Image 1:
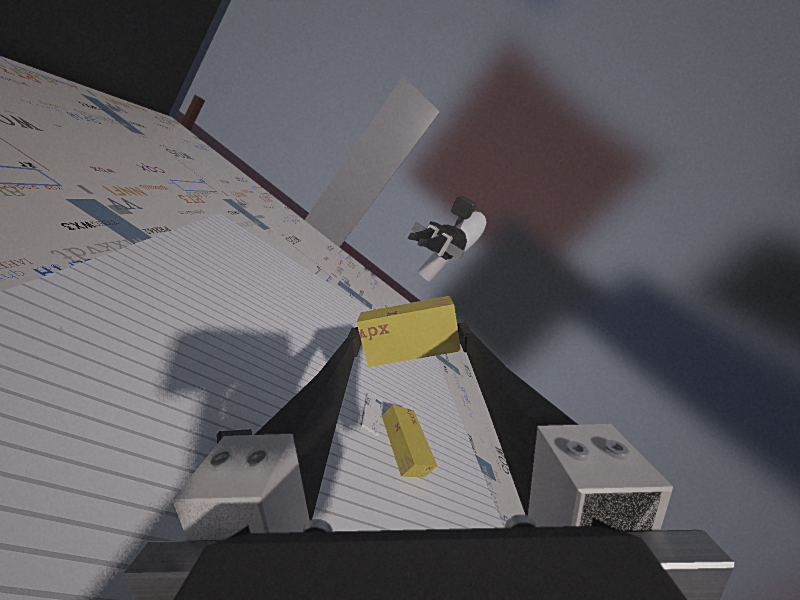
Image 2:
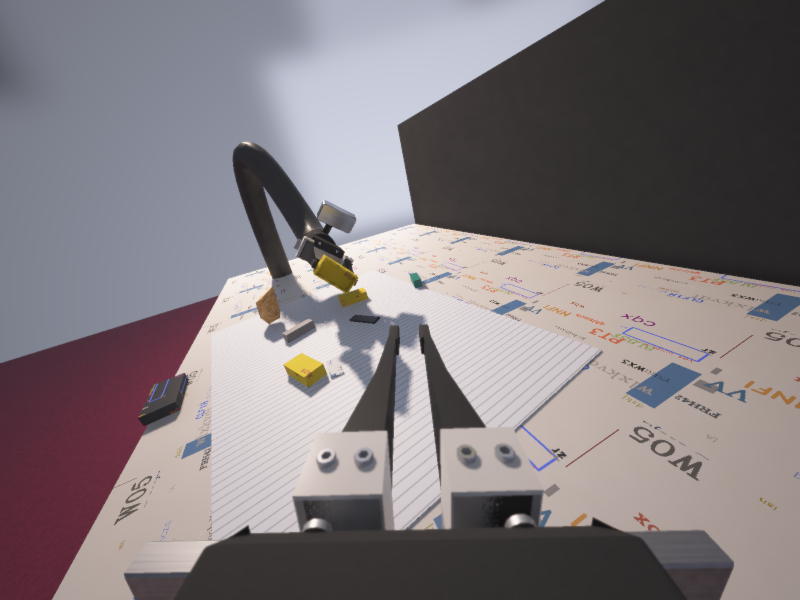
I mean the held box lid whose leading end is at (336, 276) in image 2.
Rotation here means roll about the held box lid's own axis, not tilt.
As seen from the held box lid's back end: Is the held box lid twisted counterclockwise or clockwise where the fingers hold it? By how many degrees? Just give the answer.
8.4 degrees counterclockwise
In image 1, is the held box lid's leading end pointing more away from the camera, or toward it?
Away
